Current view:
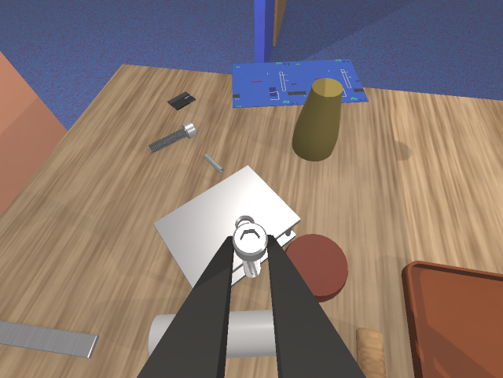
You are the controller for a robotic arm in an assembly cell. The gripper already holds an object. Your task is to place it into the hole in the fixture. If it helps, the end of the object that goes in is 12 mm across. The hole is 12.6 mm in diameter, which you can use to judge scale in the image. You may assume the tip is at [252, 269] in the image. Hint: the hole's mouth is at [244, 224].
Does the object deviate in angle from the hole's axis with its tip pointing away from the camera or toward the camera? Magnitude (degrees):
0 deg

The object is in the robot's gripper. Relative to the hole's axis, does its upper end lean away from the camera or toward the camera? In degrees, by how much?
0 deg

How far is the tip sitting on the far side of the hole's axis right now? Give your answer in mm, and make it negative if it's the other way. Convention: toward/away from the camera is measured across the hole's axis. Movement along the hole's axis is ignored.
-41.1
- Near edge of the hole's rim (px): [245, 231]
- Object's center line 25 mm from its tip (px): [251, 258]
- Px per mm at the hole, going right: 1.2
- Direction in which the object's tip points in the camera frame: [0.02, 0.54, 0.84]
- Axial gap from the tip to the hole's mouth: 10.1 mm
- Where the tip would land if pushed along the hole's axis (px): [252, 273]
